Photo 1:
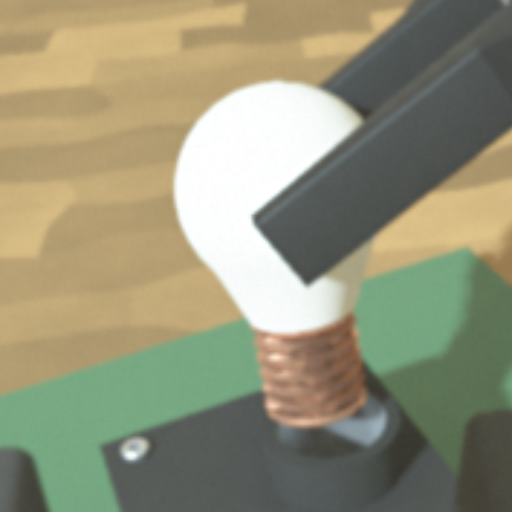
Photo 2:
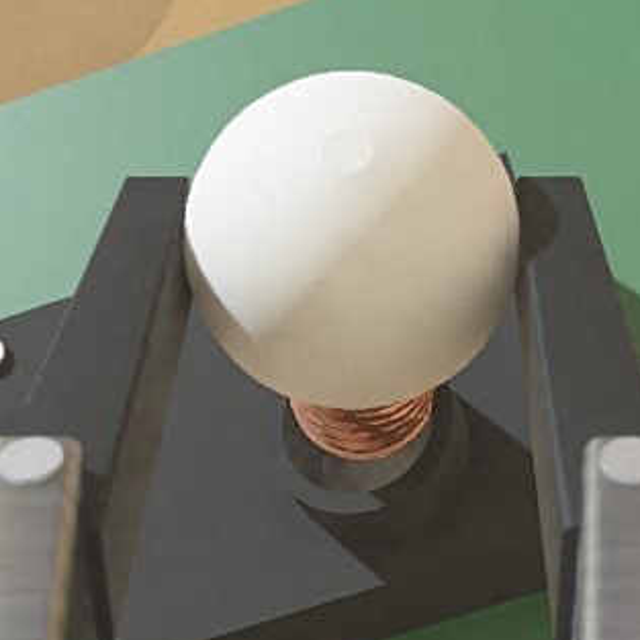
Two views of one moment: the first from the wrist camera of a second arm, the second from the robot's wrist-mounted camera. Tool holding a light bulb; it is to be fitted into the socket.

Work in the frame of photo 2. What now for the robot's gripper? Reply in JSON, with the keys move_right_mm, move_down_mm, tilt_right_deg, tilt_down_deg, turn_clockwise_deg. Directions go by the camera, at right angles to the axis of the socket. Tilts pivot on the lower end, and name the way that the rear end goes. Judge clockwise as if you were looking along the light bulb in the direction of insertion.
{"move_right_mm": -1.4, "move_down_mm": 1.7, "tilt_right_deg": -13, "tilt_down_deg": 0, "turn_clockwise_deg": 0}
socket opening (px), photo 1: [330, 420]
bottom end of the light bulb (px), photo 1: [317, 404]
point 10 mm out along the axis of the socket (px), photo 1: [324, 373]
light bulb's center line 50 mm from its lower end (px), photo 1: [269, 103]
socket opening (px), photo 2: [356, 418]
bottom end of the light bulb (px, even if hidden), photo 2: [362, 394]
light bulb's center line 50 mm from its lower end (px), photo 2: [348, 165]
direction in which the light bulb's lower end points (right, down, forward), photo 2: [0.00, 0.49, 0.87]
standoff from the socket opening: 2.8 mm
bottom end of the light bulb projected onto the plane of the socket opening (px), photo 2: [368, 404]
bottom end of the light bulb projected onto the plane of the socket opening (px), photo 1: [319, 417]

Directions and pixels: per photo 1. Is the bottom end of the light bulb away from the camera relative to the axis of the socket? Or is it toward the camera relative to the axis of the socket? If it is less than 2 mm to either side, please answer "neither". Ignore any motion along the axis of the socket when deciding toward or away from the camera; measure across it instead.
neither

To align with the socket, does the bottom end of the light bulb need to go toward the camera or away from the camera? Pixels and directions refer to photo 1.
toward

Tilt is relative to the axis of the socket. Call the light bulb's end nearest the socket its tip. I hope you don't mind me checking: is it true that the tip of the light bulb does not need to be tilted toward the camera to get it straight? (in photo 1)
Yes

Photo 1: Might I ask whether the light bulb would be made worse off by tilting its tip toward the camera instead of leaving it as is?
Yes
